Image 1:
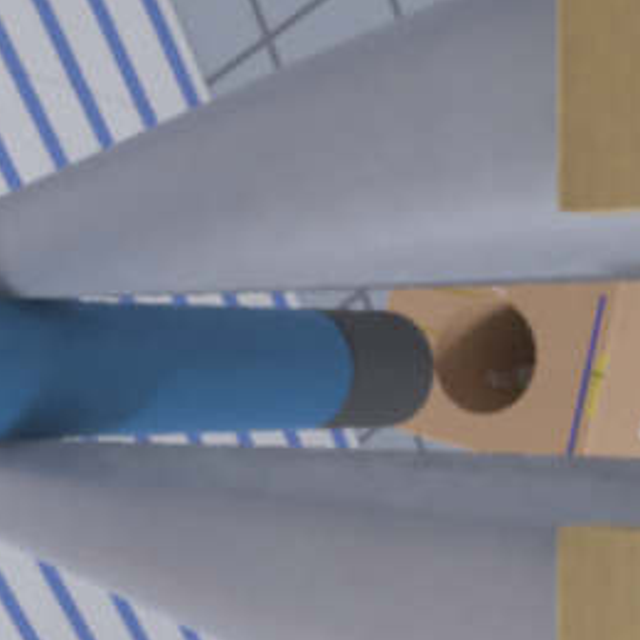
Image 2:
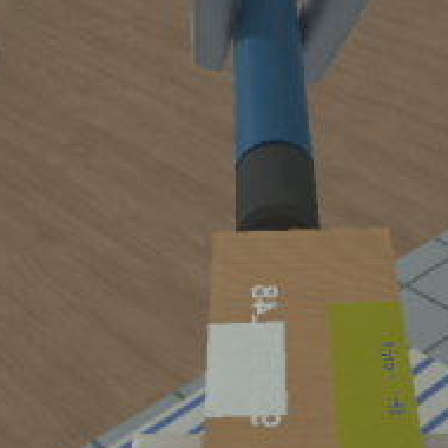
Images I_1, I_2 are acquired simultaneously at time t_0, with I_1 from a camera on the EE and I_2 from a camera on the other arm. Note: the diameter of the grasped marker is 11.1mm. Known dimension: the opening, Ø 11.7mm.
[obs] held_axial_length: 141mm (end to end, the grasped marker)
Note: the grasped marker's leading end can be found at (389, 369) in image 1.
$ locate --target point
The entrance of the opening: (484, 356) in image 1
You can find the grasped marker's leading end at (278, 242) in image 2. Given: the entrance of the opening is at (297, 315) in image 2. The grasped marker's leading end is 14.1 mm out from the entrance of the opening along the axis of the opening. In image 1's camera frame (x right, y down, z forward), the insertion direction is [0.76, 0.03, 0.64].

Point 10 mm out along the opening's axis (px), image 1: (424, 352)
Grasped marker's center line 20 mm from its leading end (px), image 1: (260, 369)
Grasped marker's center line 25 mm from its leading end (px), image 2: (272, 124)
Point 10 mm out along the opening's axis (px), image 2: (294, 258)
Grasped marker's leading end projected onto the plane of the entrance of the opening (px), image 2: (281, 320)
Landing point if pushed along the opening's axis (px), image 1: (474, 373)

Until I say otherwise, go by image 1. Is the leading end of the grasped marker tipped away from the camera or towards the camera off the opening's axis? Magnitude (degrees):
2° away

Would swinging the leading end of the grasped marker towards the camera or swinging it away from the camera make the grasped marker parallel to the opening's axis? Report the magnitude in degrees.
2° towards

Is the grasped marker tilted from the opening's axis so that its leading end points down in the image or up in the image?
Up

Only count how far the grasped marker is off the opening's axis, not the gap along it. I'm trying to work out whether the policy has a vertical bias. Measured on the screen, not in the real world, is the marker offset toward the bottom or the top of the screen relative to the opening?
Bottom

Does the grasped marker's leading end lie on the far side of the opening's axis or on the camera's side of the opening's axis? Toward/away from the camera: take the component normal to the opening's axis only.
Far side

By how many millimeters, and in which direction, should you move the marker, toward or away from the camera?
1.0 mm toward the camera

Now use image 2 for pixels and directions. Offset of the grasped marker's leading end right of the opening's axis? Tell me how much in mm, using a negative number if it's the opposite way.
-1.9
